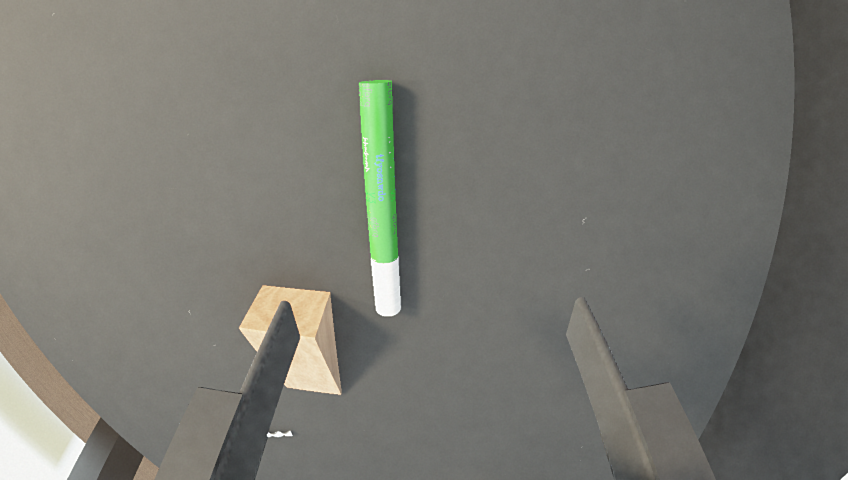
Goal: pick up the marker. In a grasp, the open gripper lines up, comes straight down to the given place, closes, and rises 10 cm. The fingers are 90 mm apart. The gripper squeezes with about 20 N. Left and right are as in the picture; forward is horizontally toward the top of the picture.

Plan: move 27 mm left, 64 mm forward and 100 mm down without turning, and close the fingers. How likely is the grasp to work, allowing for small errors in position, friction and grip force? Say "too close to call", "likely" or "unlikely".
likely

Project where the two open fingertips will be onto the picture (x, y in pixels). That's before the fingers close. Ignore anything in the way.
(291, 84) and (470, 75)
